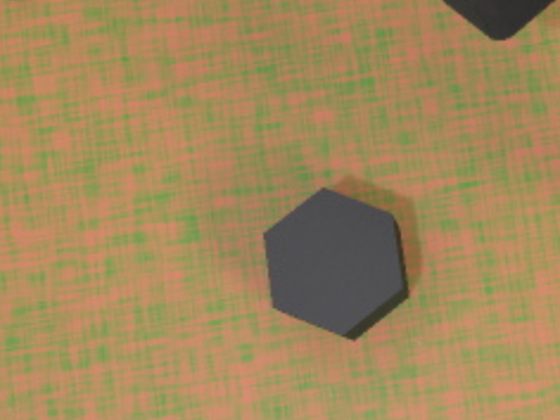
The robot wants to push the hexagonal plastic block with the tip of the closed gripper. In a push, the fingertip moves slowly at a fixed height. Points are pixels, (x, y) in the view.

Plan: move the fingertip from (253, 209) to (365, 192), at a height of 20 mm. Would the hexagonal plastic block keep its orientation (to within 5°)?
No.
